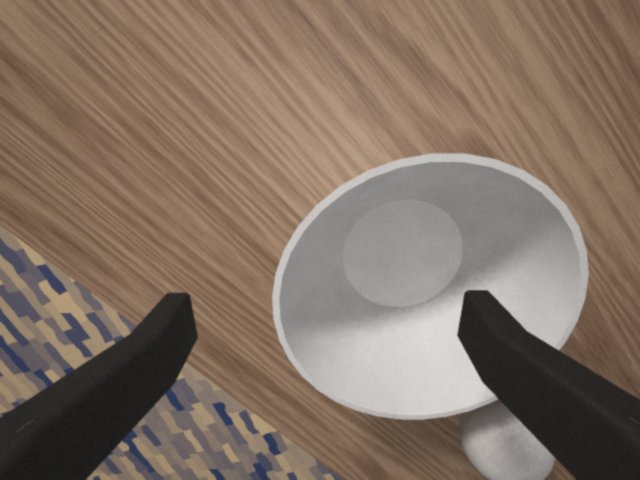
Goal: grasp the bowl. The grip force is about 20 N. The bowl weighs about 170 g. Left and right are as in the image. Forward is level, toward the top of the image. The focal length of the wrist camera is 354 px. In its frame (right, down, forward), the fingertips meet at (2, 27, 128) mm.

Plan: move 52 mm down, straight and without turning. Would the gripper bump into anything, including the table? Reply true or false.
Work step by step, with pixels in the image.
Path of the gripper's tip: (326, 316) to (325, 253)
Height above the table: 110 mm to 57 mm
Nothing is in the way.
Answer: false
